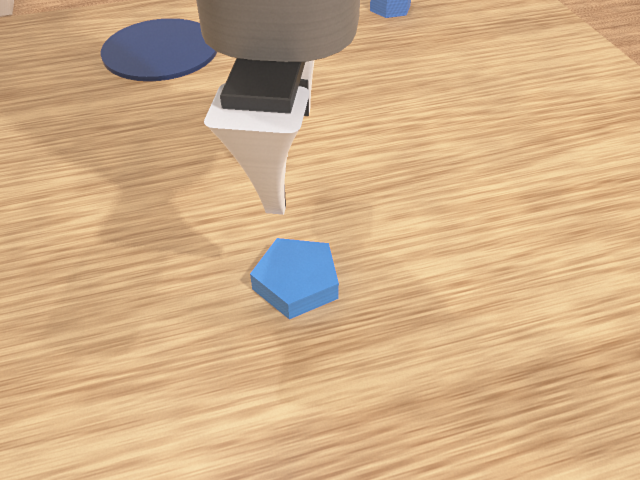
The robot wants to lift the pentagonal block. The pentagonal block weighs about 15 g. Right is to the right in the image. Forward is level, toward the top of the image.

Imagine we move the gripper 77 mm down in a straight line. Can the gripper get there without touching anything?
No.
